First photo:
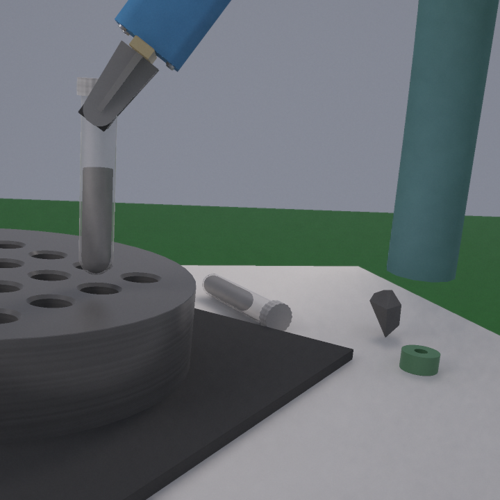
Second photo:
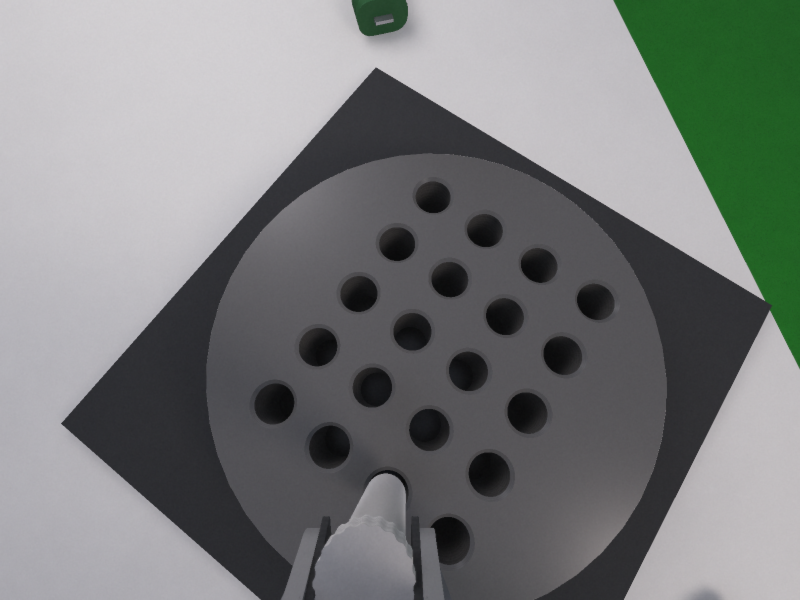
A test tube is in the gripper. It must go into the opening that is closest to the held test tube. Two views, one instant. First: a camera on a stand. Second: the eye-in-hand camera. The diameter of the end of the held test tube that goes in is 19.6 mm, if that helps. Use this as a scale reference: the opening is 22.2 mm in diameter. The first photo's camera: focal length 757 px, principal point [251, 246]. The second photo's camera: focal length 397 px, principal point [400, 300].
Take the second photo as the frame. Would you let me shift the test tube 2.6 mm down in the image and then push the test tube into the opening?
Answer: Yes. It's already straight, so go ahead.
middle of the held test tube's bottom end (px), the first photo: [95, 274]
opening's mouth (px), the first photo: [99, 288]
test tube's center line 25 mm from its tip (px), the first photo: [96, 231]
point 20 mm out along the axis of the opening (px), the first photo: [101, 254]
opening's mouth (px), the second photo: [387, 493]
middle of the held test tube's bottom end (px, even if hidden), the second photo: [386, 491]
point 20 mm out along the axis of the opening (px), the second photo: [386, 503]
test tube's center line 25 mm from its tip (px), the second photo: [383, 502]
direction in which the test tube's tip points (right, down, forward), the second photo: [0.02, 0.27, 0.96]
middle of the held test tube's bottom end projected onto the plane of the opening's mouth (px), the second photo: [386, 488]
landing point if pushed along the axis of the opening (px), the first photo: [95, 288]
